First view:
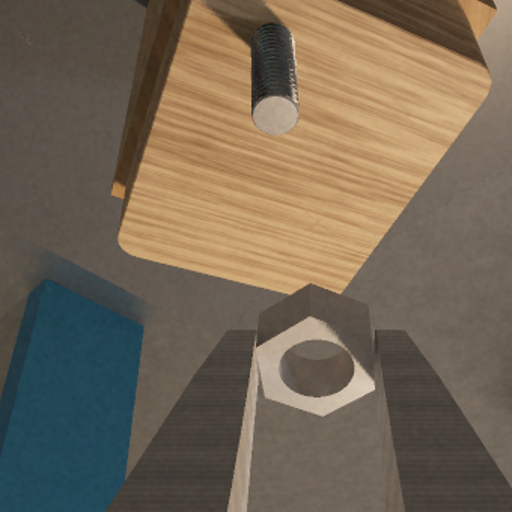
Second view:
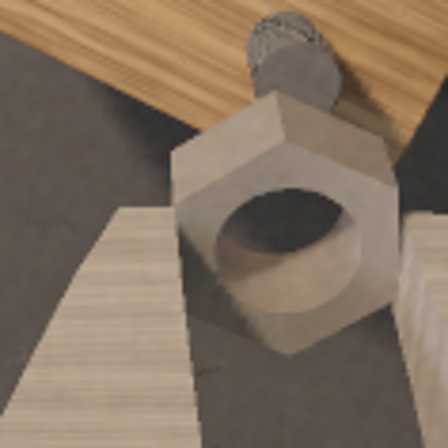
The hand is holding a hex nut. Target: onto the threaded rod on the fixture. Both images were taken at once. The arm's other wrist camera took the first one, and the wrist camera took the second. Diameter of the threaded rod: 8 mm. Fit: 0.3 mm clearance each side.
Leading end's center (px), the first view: [316, 332]
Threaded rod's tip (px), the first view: [275, 116]
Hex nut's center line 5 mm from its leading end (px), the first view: [316, 359]
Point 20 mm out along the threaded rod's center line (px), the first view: [278, 199]
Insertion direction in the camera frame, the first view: [-0.06, -0.79, 0.61]
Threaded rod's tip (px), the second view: [298, 84]
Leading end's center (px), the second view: [276, 195]
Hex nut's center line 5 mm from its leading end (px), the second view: [284, 236]
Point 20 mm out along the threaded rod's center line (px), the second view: [313, 126]
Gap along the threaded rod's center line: 44.0 mm
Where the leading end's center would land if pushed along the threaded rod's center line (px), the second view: [253, 82]
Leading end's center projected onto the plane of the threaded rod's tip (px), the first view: [299, 115]

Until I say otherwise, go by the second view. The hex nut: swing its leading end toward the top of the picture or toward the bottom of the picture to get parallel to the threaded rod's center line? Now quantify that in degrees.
Down, 16 degrees

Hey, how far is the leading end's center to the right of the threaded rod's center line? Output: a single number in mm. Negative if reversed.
-3.9

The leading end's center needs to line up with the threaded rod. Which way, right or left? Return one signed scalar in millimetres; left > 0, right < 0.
-3.9

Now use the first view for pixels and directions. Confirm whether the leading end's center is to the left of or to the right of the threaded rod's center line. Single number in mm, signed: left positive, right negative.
-3.9

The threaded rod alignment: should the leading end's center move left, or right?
Left
